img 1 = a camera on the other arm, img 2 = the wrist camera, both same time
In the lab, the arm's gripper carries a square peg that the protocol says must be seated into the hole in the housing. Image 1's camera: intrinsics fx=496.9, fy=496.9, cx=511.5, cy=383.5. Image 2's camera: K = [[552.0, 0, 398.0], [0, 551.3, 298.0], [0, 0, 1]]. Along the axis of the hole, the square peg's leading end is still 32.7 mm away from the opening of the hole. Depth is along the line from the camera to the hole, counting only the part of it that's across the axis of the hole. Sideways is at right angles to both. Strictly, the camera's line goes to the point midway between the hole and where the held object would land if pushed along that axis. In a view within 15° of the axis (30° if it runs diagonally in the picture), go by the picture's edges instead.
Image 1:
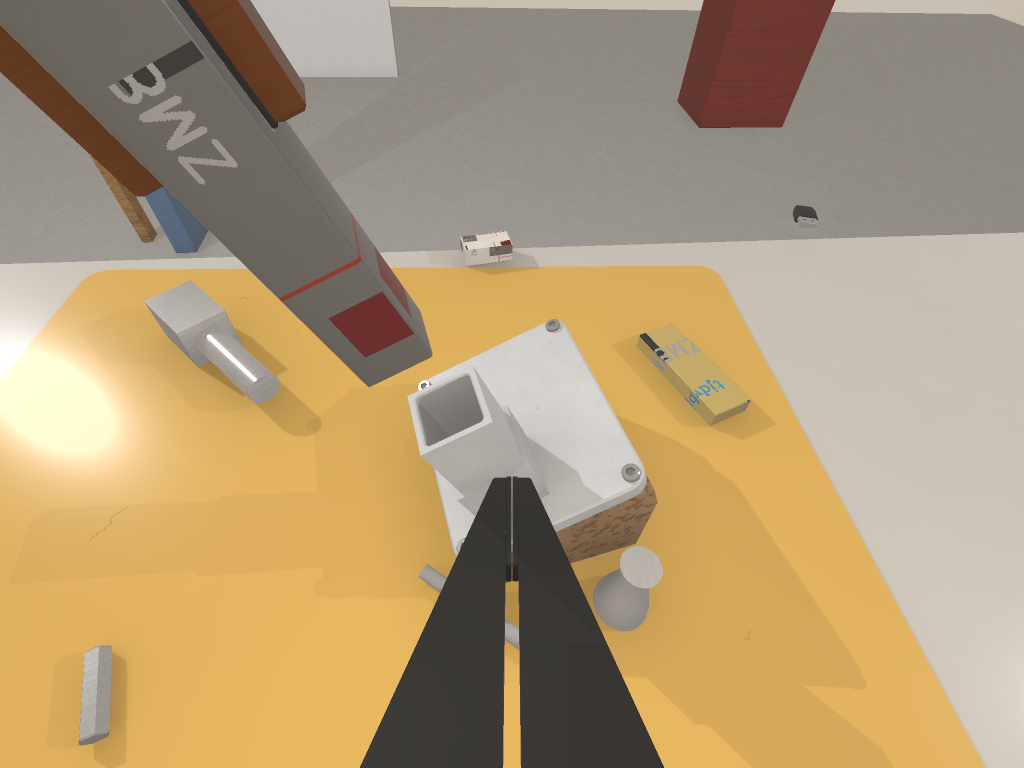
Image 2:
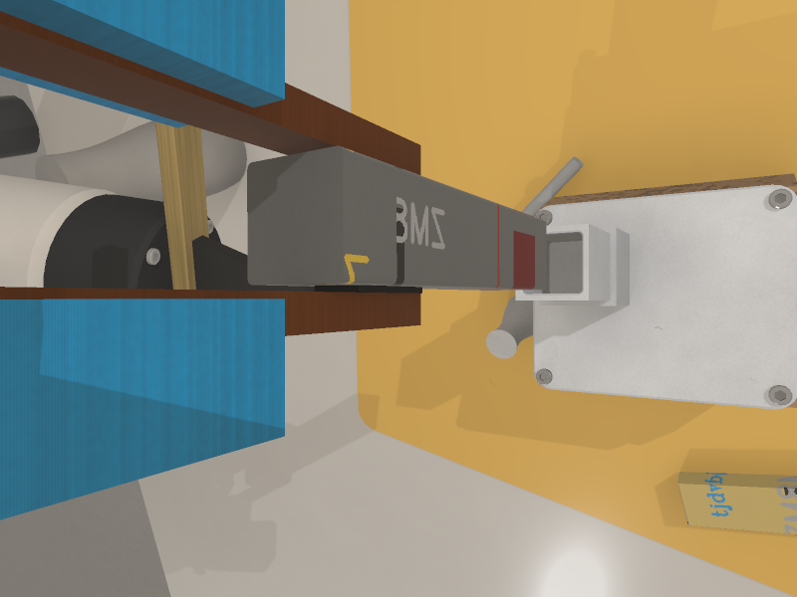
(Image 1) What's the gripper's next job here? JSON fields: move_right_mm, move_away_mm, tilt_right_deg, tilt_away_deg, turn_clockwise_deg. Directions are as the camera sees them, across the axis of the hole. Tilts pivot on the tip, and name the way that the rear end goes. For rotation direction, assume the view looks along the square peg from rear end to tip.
{"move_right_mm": 0.3, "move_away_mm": 0.2, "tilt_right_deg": 0, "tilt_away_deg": 0, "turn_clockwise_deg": 0}
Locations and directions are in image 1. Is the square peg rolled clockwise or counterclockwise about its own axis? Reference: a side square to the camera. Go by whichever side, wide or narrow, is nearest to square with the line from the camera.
Clockwise
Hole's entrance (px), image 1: (447, 408)
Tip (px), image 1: (394, 347)
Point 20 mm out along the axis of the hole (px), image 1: (417, 372)
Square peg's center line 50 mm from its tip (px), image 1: (257, 183)
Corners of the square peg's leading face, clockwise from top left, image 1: (359, 338), (419, 308), (433, 356), (367, 388)
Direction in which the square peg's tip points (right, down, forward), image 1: [0.32, 0.54, 0.78]
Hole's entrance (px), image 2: (550, 263)
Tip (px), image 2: (513, 256)
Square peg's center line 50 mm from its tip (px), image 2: (420, 240)
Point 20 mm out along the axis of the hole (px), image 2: (529, 259)
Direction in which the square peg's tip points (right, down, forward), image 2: [0.54, 0.00, 0.84]
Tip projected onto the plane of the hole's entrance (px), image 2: (550, 262)
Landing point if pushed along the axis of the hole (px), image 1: (447, 409)
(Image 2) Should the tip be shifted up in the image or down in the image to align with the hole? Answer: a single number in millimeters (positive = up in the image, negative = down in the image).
0
